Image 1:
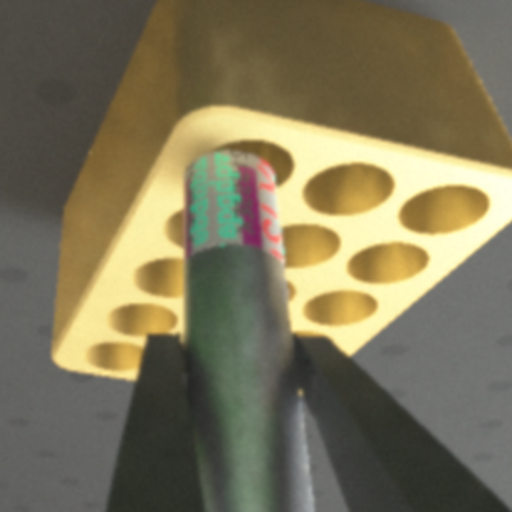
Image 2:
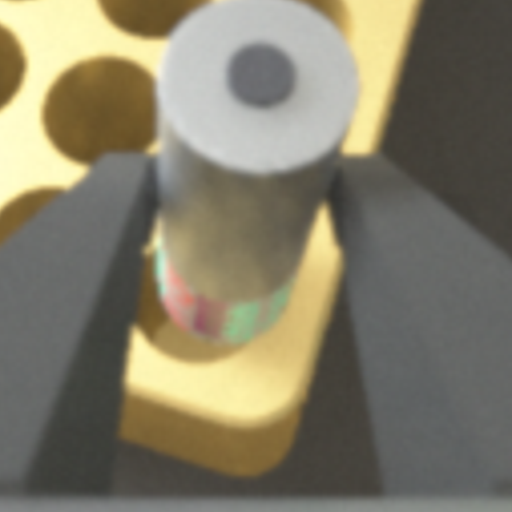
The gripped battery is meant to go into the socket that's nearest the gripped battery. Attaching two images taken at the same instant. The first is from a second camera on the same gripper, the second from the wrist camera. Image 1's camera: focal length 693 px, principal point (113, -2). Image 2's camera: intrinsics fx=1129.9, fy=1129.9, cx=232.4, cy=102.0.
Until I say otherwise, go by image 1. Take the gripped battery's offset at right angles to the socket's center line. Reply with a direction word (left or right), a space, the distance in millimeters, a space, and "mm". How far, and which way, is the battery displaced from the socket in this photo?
left 4.7 mm
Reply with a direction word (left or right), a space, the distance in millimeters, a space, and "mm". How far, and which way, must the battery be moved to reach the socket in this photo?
right 4.7 mm
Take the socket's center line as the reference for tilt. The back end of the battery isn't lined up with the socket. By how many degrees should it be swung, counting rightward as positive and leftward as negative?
+3°
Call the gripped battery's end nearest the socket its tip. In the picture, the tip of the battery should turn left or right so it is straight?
left
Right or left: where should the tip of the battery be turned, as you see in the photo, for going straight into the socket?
left
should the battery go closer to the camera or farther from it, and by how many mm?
closer to the camera, 1.7 mm
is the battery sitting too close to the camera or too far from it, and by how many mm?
too far from the camera, 1.7 mm
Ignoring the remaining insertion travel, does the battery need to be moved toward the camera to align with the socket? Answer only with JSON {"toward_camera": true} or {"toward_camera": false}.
{"toward_camera": true}
